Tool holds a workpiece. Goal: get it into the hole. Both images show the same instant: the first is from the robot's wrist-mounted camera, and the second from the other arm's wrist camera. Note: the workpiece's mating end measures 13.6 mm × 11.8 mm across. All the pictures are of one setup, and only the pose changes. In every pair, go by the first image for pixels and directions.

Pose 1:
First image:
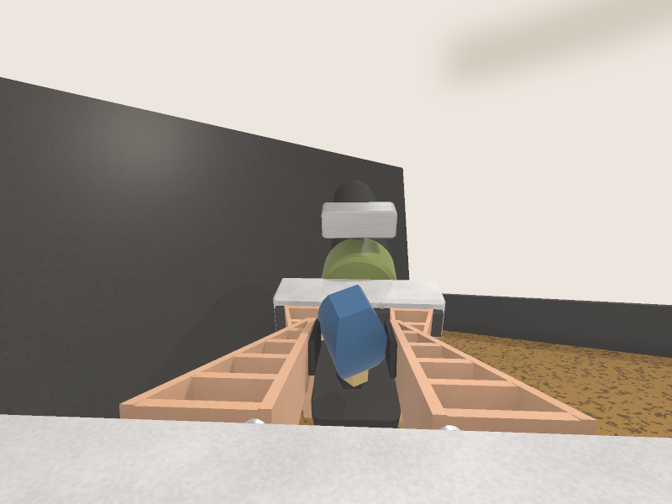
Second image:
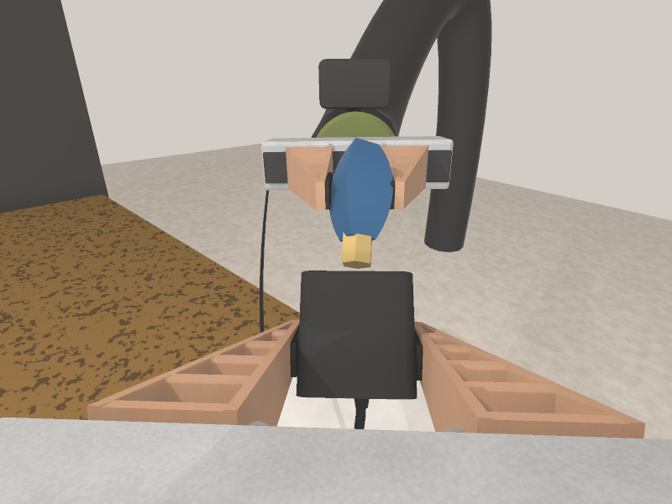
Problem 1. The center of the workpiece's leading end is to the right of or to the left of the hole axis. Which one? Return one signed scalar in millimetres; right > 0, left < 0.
2.0

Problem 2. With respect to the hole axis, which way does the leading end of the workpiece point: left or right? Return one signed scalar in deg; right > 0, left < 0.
3

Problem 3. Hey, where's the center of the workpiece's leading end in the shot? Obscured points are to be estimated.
[355, 373]

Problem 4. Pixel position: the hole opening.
[351, 374]

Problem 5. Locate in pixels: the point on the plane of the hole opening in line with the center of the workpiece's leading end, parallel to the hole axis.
[355, 380]

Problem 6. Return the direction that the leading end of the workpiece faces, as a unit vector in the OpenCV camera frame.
[0.07, 0.70, 0.71]

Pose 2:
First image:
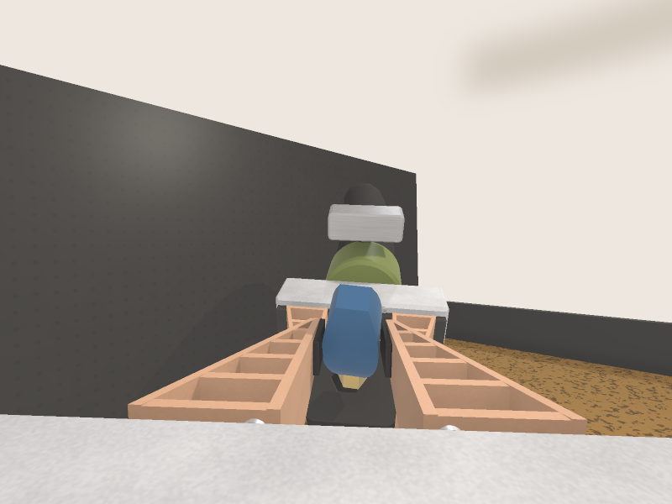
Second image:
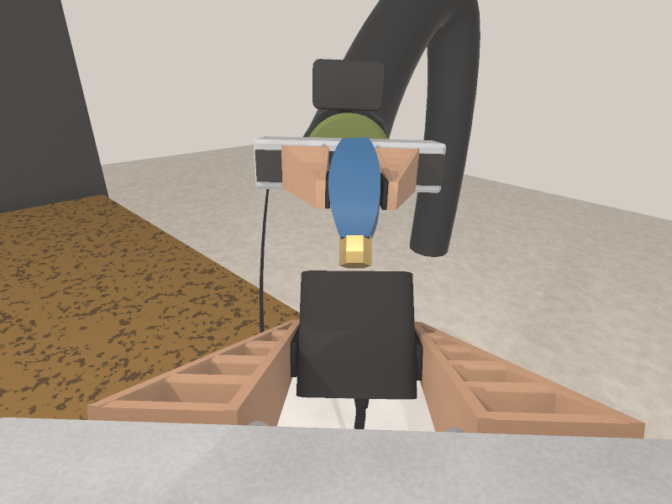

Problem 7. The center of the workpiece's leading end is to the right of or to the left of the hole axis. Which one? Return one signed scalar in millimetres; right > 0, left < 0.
2.3

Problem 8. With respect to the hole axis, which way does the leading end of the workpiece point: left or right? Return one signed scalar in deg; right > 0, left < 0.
0

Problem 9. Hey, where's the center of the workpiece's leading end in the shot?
[352, 376]

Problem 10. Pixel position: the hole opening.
[347, 377]

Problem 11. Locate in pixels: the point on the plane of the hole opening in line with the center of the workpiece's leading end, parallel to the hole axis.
[352, 383]

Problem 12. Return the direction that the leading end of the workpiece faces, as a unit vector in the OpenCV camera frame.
[0.02, 0.74, 0.67]

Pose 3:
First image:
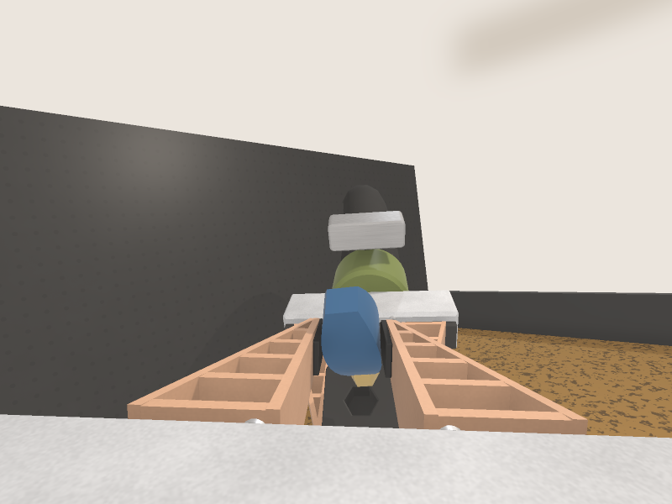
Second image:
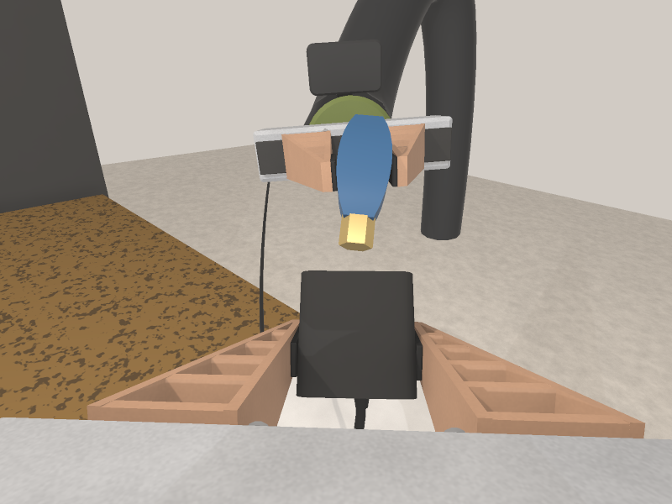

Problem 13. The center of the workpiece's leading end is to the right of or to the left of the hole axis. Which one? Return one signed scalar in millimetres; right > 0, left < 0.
3.2

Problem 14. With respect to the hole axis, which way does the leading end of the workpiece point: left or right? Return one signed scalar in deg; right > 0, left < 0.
6

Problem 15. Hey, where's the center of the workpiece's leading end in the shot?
[364, 374]

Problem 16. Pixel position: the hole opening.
[360, 399]

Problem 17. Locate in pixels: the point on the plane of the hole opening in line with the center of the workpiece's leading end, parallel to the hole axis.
[366, 386]

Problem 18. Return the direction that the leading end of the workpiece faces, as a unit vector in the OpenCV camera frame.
[0.20, 0.71, 0.68]

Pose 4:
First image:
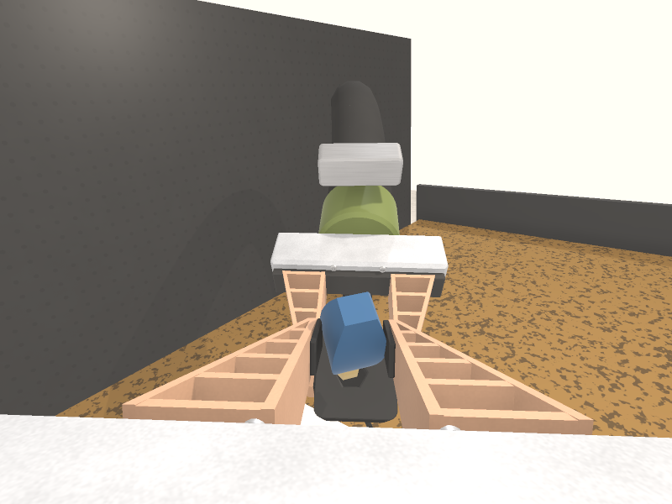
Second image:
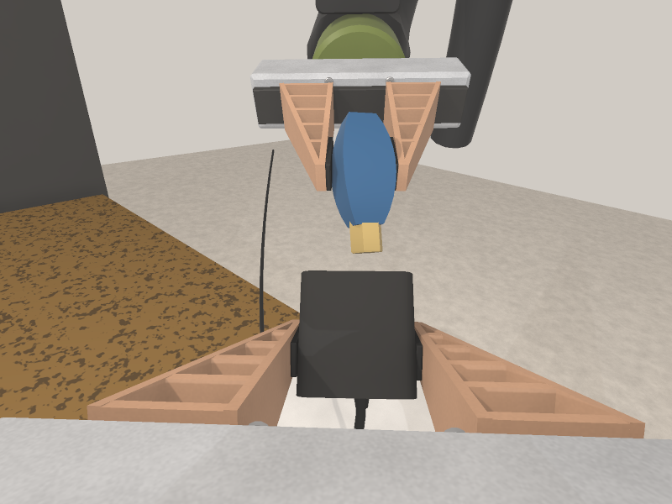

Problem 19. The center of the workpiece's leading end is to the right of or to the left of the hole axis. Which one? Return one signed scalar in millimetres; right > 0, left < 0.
-2.3

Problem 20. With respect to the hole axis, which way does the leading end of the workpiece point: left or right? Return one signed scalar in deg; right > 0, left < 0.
-4

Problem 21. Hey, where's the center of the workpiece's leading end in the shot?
[346, 366]

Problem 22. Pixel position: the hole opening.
[351, 372]

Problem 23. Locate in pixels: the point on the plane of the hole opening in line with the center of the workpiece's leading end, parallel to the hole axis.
[346, 370]

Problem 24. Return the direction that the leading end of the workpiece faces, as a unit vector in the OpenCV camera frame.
[-0.05, 0.62, 0.78]

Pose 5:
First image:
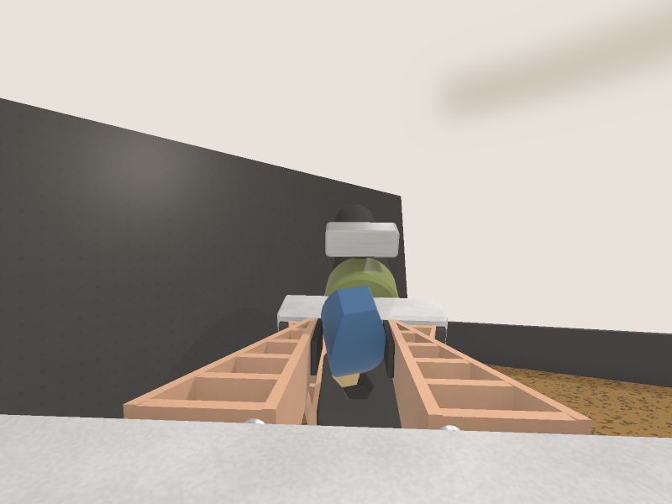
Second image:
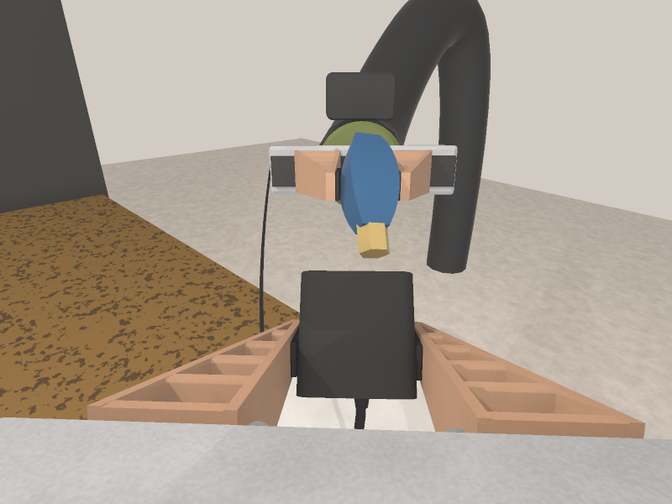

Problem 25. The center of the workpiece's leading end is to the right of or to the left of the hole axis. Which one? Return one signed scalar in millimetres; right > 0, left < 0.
-5.4

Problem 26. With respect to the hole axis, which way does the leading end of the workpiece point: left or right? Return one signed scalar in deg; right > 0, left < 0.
-4

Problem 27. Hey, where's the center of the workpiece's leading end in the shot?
[346, 374]

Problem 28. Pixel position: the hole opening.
[357, 385]

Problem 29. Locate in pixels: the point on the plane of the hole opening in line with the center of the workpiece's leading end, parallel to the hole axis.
[346, 387]

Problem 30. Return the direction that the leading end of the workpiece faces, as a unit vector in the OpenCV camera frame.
[-0.05, 0.72, 0.69]

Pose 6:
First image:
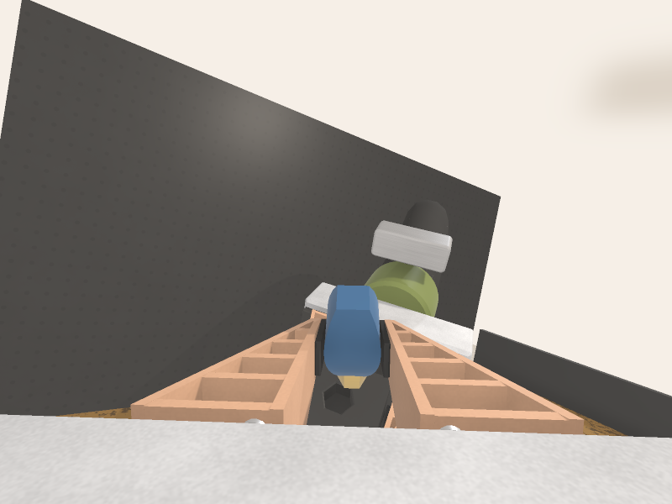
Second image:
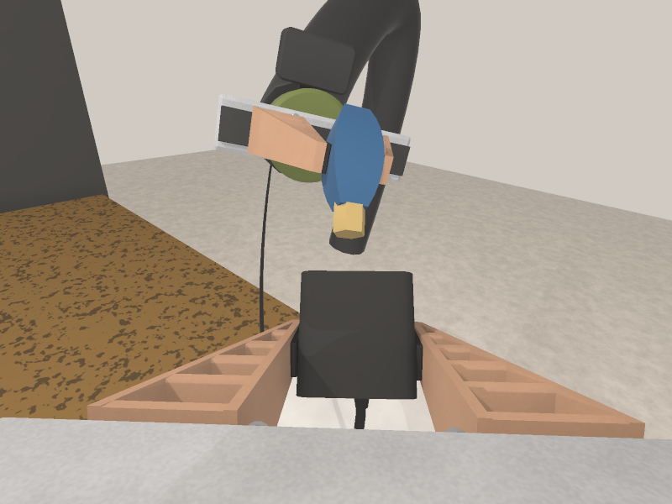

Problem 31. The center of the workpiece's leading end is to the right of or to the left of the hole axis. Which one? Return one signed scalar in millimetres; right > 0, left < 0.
6.1

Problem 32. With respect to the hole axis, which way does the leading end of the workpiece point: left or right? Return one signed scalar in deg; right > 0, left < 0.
2

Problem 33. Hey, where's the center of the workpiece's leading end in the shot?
[351, 376]

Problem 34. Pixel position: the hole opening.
[338, 397]

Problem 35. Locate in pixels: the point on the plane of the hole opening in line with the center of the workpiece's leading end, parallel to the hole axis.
[350, 394]

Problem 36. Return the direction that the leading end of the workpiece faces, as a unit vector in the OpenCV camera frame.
[0.02, 0.74, 0.67]
